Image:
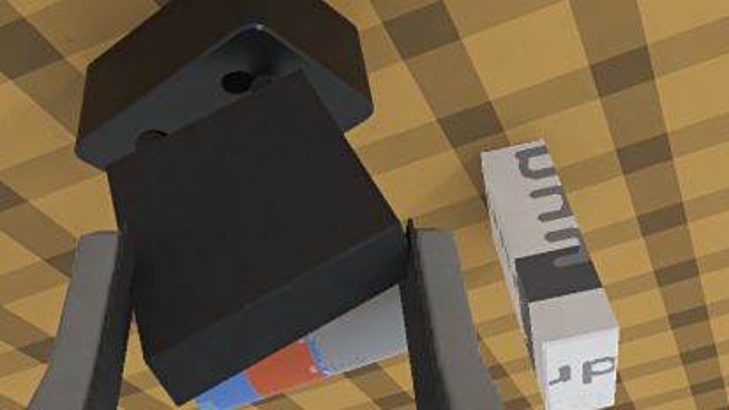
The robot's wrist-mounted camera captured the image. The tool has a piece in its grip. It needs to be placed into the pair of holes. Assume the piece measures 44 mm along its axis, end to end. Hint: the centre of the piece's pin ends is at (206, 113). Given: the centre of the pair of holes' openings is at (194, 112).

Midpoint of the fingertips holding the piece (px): (269, 250)
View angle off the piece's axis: 38°
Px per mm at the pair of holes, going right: 5.7
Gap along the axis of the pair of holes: 4 mm
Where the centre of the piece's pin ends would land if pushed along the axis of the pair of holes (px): (206, 94)
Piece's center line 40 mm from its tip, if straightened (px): (206, 355)
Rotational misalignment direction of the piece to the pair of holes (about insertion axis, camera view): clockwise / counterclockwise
clockwise
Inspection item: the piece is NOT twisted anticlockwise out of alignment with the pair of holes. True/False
True
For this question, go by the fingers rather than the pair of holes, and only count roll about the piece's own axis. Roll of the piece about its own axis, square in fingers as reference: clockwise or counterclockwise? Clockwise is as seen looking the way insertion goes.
Counterclockwise
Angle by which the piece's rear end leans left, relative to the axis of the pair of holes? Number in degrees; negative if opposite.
-13
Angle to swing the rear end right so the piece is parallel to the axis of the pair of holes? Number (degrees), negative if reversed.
-13
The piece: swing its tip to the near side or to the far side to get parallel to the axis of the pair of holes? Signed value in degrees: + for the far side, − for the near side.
-16
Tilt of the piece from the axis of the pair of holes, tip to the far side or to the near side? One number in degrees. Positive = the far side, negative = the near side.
16
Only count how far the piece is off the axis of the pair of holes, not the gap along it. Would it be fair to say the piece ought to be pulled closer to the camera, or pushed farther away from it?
pushed
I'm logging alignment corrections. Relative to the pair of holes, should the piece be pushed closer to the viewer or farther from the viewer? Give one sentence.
It should be pushed farther from the viewer.
